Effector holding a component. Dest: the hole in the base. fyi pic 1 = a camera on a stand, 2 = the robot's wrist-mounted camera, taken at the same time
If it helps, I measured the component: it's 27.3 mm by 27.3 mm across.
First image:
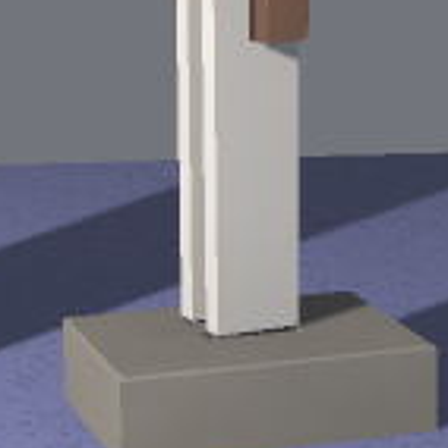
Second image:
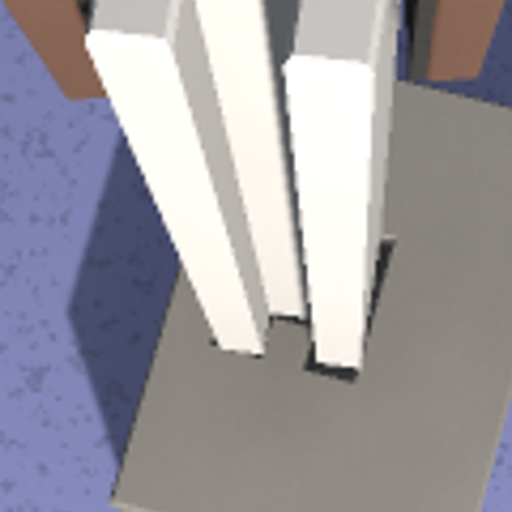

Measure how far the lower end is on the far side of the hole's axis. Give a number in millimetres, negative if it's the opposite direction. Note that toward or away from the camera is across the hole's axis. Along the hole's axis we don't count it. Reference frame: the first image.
-0.1

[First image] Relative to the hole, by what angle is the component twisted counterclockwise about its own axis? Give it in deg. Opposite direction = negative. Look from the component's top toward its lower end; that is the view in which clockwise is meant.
7

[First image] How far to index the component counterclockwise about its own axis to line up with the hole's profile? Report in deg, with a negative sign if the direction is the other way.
-7

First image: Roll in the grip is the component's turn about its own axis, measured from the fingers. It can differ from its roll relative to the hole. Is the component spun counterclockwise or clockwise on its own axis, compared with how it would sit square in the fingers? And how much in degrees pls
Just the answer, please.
clockwise, 11 degrees
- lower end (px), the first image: (239, 321)
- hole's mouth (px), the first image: (240, 322)
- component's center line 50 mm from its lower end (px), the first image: (237, 164)
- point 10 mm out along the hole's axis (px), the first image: (239, 291)
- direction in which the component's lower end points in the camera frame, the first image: [0.01, 0.98, 0.19]
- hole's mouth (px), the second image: (301, 290)
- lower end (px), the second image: (301, 291)
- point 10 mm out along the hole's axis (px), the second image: (299, 273)
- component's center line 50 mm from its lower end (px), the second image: (286, 184)
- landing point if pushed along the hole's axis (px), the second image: (301, 291)
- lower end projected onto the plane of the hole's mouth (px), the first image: (239, 322)

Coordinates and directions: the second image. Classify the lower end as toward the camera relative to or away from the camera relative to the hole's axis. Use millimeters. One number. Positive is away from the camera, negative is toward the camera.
-0.2
